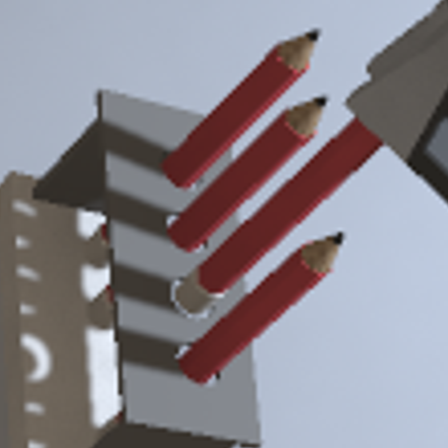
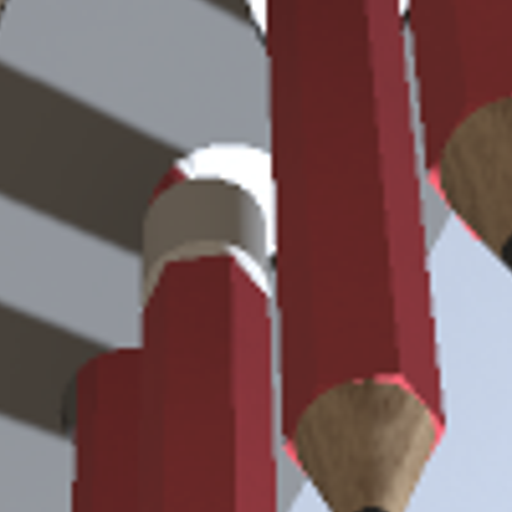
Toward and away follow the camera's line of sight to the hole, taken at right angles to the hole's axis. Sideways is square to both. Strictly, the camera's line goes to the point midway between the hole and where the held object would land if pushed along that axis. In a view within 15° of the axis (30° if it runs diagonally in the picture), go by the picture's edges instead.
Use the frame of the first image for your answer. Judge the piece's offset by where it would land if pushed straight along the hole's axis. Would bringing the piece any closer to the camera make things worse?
Yes
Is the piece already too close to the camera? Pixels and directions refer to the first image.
Yes
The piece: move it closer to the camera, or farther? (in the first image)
Farther
